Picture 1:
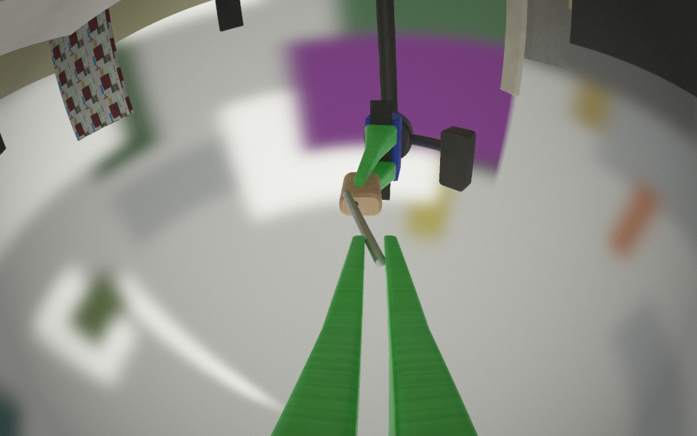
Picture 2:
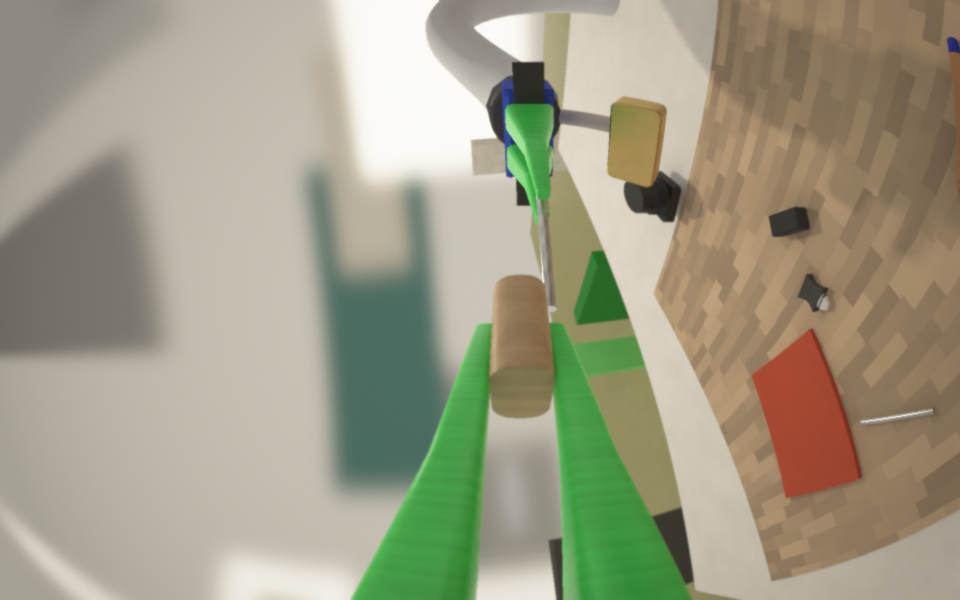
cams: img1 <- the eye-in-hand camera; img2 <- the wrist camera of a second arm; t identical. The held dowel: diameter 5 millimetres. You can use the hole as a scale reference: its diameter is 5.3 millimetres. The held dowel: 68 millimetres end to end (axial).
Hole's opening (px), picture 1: [354, 204]
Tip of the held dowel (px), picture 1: [346, 193]
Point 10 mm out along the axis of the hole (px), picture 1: [353, 212]
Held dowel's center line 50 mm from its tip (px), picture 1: [369, 238]
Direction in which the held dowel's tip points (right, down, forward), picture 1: [-0.22, -0.51, 0.83]
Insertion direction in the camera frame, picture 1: [0.07, -0.53, 0.84]
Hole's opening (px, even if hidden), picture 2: [523, 309]
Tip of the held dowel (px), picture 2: [550, 309]
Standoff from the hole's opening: 4.7 mm
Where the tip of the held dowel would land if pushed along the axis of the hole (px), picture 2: [551, 318]
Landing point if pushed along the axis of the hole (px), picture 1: [346, 190]

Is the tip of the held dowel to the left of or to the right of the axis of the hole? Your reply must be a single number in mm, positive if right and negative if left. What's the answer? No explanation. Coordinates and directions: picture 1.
-6.0

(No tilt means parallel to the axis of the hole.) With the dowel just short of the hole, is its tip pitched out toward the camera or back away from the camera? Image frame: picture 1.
Back away from the camera

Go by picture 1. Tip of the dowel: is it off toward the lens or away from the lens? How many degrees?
Away from the lens, 3°

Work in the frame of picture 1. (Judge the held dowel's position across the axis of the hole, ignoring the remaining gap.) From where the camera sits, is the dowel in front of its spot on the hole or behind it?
in front

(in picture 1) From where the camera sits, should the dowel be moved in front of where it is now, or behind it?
behind

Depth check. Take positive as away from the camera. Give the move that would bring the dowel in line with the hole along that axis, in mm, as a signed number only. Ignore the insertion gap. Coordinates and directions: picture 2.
-5.4

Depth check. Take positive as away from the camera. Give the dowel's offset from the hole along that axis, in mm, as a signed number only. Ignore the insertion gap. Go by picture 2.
+5.4
